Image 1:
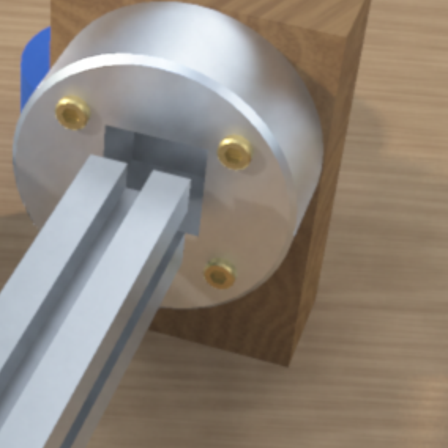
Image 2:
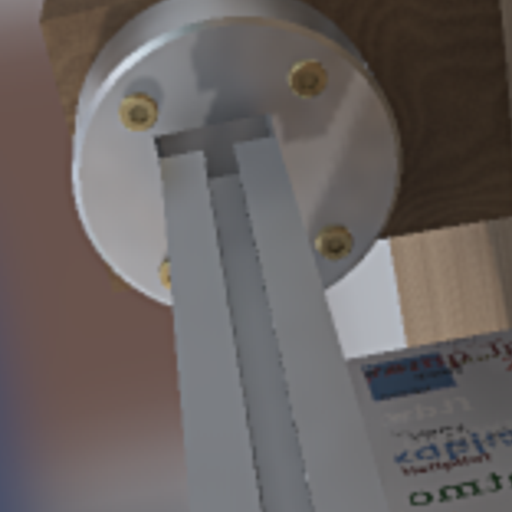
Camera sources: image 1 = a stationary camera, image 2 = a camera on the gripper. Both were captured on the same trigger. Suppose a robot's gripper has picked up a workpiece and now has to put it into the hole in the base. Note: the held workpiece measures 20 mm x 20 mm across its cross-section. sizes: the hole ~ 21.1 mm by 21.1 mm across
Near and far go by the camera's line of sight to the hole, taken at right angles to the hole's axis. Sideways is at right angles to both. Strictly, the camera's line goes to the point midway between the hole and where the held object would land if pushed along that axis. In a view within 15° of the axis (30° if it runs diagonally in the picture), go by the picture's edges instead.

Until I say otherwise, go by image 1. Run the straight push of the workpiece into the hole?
Yes. It's lined up and straight, so guide it straight in.

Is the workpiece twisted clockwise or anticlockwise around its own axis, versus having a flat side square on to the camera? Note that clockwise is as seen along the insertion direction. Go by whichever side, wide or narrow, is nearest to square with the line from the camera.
anticlockwise
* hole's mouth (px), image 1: (152, 181)
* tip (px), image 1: (137, 209)
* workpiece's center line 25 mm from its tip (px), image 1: (93, 285)
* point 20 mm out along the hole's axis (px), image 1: (119, 239)
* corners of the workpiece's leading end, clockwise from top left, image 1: (90, 154), (190, 179), (182, 262), (87, 237)
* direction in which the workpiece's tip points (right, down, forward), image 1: [0.31, -0.65, 0.69]
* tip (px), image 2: (228, 198)
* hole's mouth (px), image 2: (223, 177)
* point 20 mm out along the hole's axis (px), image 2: (233, 224)
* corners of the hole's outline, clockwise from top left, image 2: (153, 137), (270, 113), (289, 217), (177, 239)
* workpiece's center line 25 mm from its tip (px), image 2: (241, 264)
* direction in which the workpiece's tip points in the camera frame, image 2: [-0.06, -0.64, 0.76]
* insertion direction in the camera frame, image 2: [-0.06, -0.64, 0.76]
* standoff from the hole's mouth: 9.7 mm
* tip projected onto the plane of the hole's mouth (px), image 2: (224, 177)
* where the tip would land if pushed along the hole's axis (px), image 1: (152, 182)

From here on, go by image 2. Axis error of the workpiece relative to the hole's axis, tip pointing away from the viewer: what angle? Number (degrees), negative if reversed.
0
